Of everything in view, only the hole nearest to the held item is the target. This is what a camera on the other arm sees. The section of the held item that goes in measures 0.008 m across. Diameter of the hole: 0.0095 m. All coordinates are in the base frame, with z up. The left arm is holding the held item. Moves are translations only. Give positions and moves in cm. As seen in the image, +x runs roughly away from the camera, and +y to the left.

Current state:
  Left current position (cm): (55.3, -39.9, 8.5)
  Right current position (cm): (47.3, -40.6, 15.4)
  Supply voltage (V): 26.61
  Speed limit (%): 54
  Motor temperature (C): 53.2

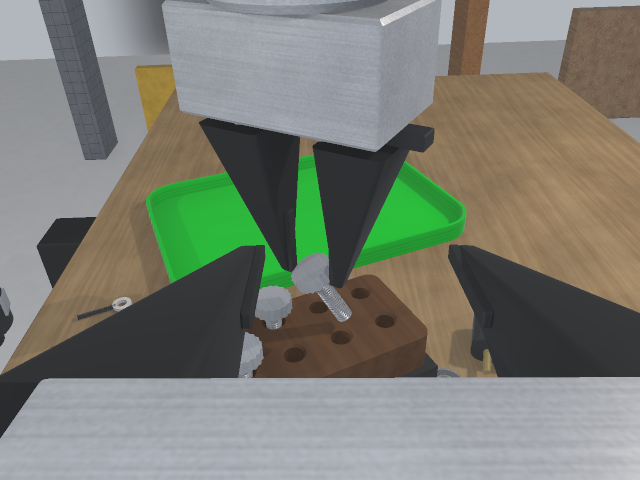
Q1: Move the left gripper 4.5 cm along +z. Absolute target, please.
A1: (55.3, -39.9, 13.0)
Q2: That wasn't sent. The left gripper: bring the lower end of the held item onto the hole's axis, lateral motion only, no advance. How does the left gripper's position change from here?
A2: (-0.7, 0.3, 0.0)
